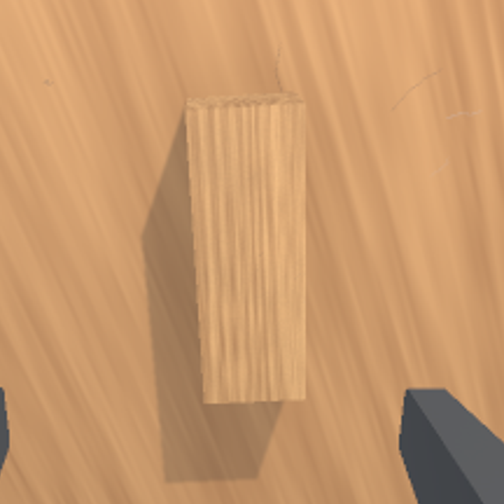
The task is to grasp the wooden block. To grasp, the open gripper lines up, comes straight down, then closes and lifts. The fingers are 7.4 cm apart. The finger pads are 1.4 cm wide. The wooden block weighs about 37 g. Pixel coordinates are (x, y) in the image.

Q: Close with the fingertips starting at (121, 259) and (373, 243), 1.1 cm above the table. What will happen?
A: It's held firmly, and lifts cleanly.
